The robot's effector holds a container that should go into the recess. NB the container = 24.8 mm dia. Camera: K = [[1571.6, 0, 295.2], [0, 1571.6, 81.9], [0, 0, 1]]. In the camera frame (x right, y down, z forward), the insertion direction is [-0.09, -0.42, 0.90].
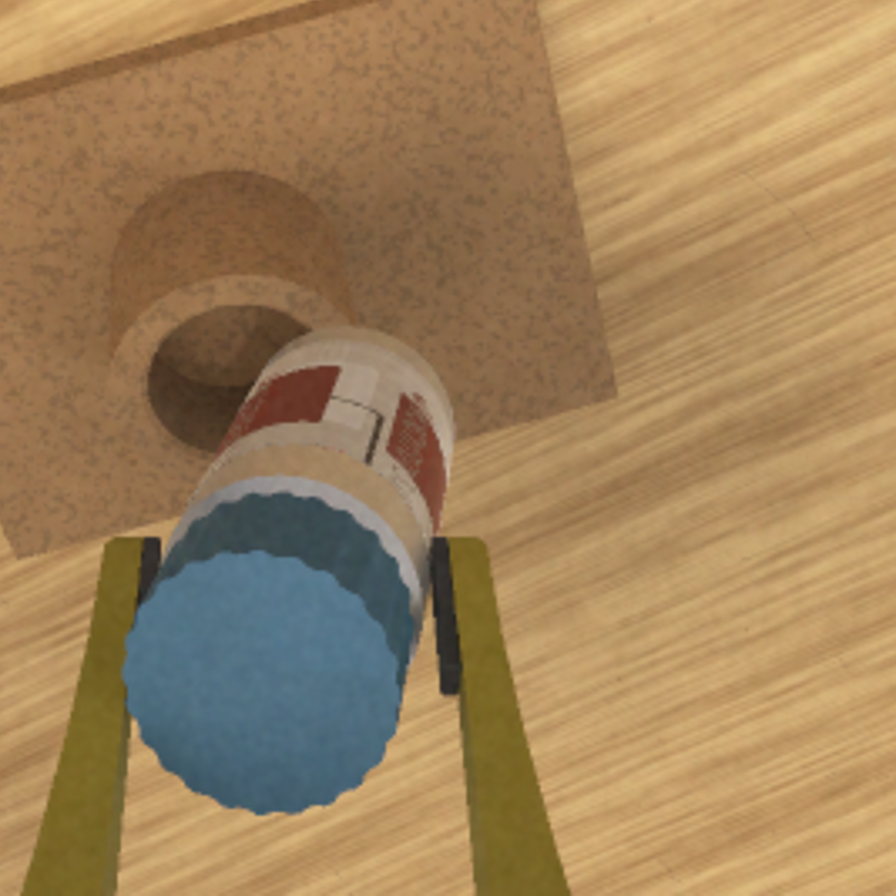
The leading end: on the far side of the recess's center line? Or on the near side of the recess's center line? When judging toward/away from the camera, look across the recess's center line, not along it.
Near side
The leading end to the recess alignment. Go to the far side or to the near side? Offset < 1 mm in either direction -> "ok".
Far side
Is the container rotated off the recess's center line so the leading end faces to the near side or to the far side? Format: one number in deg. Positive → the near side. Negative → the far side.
-18
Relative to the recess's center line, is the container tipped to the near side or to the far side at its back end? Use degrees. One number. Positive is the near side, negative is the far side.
18
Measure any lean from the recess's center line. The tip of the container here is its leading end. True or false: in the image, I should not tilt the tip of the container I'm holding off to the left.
False
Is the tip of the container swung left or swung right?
It's swung right.
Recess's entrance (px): (238, 385)
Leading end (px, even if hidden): (352, 420)
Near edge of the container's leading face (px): (346, 337)
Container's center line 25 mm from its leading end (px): (322, 505)
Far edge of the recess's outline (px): (251, 457)
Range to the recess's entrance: 23.1 cm
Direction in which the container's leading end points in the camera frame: [0.16, -0.15, 0.98]
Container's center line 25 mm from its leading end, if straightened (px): (382, 564)
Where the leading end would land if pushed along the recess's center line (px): (321, 271)
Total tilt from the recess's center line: 22°
